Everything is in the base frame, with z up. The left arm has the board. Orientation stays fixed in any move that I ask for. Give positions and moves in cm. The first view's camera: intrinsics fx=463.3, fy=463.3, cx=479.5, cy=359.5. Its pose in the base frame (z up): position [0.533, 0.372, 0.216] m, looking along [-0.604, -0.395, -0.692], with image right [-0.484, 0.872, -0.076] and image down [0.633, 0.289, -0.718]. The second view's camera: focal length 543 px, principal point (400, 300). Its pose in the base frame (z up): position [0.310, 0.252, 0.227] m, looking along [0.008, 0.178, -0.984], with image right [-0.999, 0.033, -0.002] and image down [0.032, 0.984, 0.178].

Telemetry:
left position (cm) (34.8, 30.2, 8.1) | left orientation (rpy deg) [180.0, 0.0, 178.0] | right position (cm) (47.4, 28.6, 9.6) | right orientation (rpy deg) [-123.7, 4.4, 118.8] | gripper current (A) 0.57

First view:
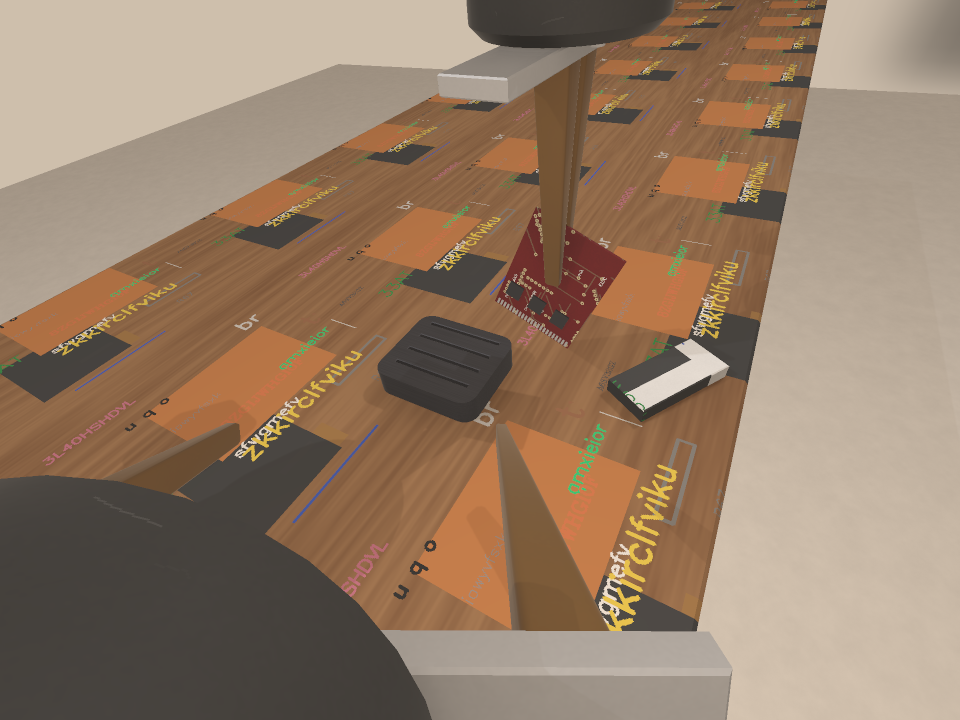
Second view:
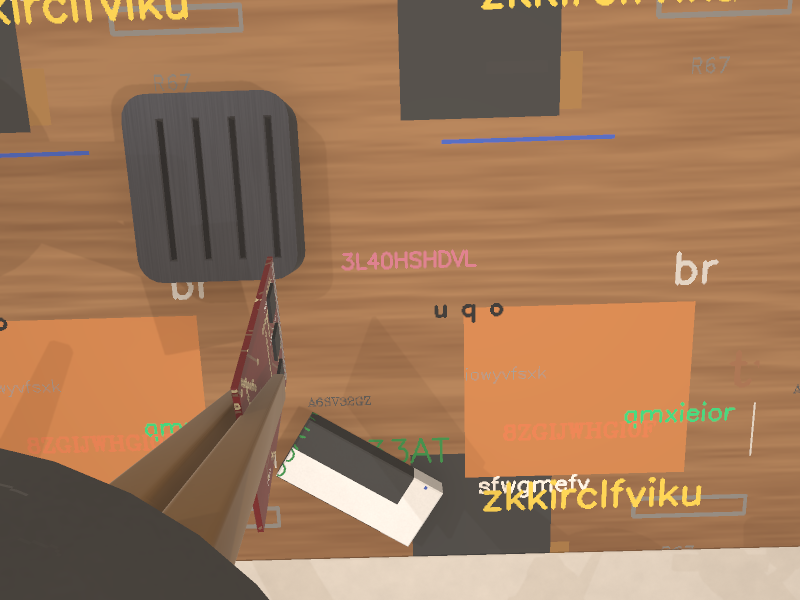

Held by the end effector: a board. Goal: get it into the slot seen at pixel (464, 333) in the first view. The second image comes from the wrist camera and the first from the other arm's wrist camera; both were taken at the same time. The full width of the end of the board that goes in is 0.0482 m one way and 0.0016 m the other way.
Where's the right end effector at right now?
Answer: (47.4, 28.6, 9.6)
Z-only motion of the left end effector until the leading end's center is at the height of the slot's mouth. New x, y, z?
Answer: (34.8, 30.2, 6.1)
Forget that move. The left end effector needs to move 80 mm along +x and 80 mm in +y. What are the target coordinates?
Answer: (42.8, 38.2, 8.1)
